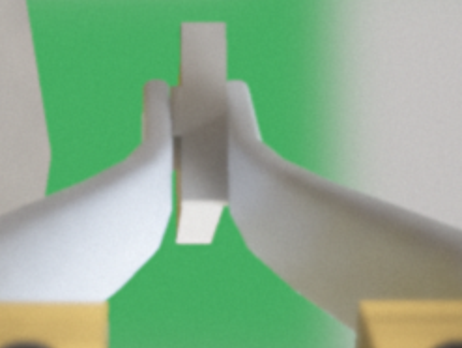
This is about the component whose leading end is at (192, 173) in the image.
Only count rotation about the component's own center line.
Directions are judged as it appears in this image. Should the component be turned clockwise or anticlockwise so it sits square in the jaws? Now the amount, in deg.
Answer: 0 degrees
